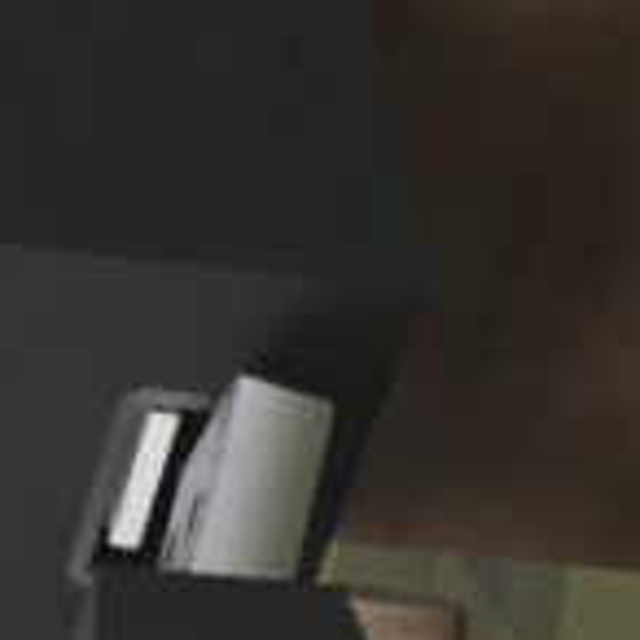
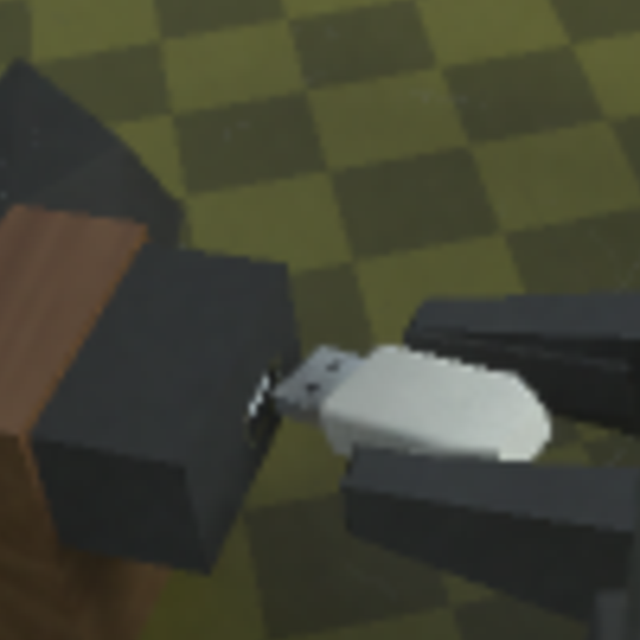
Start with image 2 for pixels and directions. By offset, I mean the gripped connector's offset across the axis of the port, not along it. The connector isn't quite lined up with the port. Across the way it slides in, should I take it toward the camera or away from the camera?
toward

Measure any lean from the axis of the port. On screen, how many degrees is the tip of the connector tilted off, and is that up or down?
5°, up

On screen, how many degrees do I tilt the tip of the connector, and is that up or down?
5°, down

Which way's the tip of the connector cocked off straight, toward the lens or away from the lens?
Away

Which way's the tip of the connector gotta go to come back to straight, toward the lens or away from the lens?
Toward

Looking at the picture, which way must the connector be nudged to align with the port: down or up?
Down

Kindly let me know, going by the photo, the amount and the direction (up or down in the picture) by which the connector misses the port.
Up, 4 mm
